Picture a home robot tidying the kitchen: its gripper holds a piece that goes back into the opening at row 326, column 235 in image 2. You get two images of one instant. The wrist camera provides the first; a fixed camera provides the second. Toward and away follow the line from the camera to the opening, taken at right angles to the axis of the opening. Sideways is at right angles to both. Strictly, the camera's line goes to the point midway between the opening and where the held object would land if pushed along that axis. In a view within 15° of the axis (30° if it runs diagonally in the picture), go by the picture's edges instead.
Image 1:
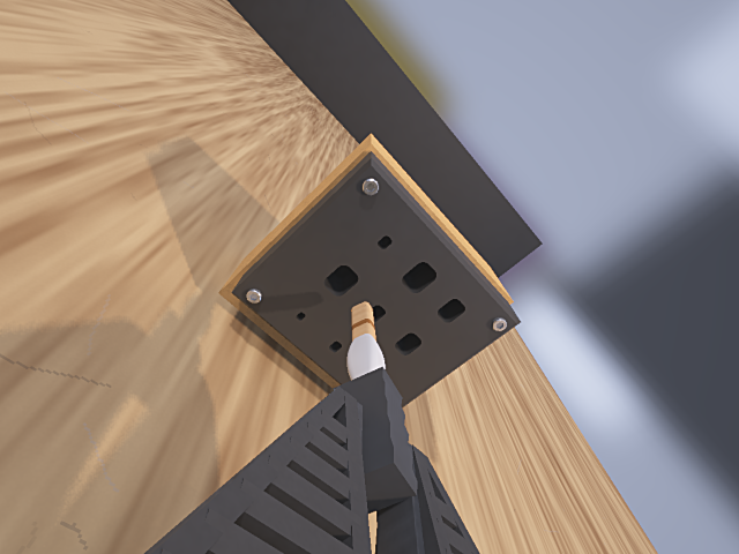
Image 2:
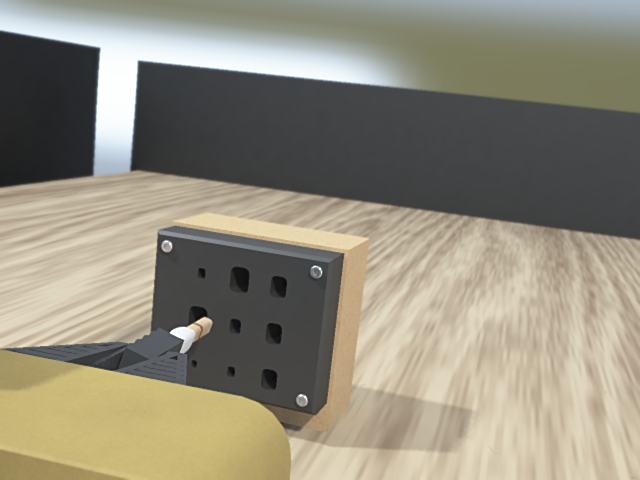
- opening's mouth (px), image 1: (375, 313)
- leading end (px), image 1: (361, 309)
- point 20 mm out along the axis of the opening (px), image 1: (376, 348)
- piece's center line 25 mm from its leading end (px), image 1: (365, 361)
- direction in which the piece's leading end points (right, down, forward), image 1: [-0.05, -0.43, 0.90]
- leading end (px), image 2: (205, 325)
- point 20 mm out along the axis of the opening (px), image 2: (213, 339)
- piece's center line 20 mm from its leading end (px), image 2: (184, 337)
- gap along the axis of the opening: 9.9 mm
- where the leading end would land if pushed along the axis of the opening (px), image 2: (216, 319)
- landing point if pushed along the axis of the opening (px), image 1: (362, 294)
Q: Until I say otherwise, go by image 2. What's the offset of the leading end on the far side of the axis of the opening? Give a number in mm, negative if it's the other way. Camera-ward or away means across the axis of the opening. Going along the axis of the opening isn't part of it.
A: 5.3
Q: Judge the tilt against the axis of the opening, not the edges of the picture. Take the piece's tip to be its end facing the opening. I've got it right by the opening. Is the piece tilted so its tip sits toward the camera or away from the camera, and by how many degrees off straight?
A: Tip away from the camera, 3°
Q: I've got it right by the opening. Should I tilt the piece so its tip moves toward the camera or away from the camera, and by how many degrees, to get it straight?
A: Tip toward the camera, 3°
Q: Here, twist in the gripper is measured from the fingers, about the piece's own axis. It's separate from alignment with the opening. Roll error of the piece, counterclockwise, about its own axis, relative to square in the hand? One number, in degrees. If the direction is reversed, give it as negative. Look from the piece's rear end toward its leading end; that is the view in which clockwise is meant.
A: -17
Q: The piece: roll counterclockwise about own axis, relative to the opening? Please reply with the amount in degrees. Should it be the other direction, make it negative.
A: -16
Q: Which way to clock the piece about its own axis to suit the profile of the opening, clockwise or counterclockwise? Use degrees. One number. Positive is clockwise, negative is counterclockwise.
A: -16
